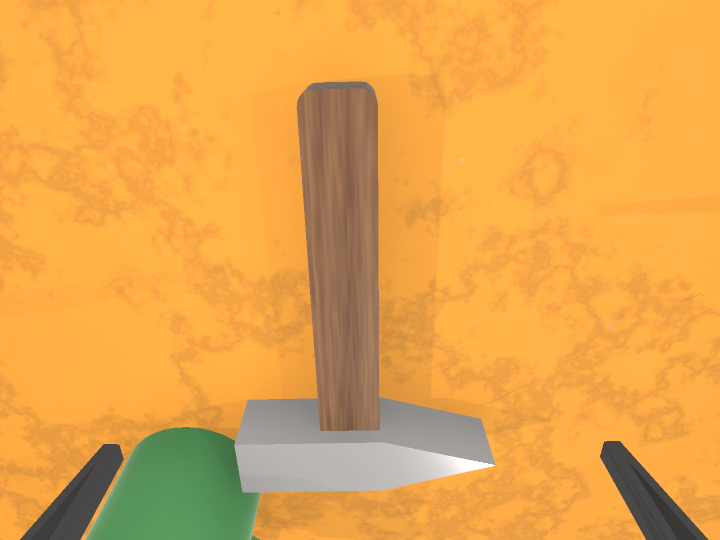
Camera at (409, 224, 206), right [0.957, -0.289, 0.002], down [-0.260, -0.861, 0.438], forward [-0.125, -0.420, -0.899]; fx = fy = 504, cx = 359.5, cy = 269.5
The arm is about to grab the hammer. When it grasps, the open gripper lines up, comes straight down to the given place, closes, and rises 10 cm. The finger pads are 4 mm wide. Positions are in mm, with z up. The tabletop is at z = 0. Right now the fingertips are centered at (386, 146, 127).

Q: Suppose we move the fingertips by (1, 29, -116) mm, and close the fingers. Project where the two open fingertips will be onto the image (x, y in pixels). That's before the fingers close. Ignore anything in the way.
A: (211, 173) and (469, 171)

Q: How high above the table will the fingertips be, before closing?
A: 11 mm

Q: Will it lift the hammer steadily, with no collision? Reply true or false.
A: false

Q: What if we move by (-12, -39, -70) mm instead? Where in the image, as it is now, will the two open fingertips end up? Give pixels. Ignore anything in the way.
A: (223, 389) and (496, 387)

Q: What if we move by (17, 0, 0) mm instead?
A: (194, 434) and (683, 431)

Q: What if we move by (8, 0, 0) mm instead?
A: (158, 443) and (643, 440)

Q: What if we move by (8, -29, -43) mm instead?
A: (249, 407) and (576, 405)

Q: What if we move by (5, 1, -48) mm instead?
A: (203, 322) and (546, 320)

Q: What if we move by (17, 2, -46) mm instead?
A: (239, 313) and (591, 311)

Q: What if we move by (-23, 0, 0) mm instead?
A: (26, 474) and (493, 471)
